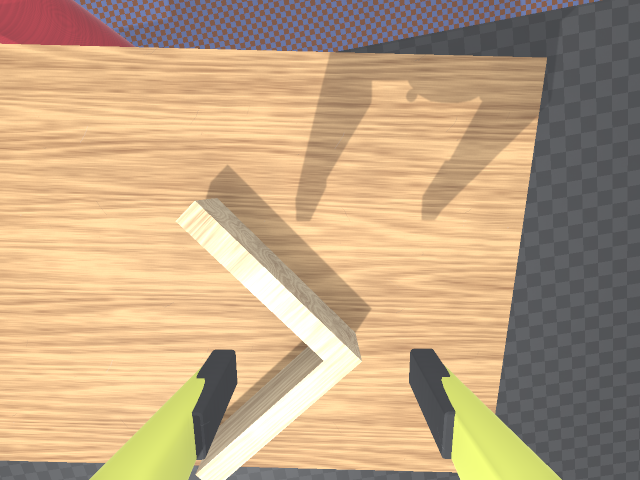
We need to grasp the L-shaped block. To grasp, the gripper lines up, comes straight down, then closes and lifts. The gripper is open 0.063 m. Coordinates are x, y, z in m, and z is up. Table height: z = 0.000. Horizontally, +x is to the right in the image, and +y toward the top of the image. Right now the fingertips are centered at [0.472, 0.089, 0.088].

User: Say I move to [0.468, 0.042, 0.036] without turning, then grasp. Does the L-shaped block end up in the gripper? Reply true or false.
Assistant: false
